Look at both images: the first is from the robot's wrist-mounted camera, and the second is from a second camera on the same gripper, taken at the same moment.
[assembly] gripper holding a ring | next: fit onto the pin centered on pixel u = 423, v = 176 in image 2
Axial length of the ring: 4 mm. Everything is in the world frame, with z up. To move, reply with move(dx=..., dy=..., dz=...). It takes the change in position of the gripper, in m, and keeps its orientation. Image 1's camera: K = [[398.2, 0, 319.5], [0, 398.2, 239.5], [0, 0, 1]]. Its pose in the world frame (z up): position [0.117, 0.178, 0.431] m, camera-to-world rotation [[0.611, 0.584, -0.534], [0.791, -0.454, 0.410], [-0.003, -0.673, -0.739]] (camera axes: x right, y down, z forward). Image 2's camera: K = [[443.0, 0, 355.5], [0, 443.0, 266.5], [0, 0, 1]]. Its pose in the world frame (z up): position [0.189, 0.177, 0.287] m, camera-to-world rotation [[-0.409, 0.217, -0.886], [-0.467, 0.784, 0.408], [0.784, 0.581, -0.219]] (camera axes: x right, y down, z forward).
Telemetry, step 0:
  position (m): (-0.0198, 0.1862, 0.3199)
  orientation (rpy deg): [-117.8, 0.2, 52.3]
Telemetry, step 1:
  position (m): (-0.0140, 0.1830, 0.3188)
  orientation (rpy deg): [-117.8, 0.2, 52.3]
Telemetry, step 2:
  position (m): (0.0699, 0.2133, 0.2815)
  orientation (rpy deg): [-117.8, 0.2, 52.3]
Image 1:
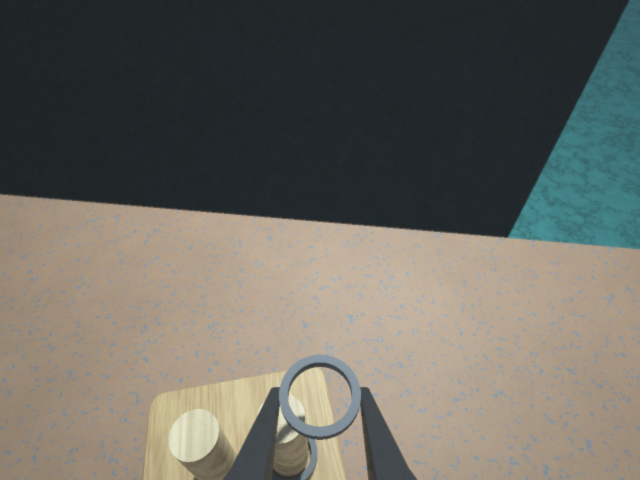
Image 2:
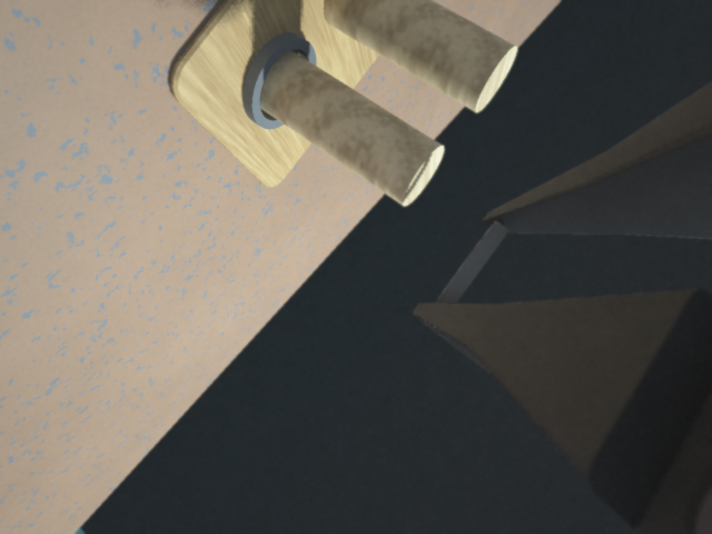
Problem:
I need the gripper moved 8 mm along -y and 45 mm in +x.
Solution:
move(dx=0.0450, dy=-0.0080, dz=0.0000)
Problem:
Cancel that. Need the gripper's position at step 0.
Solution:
(-0.0198, 0.1862, 0.3199)
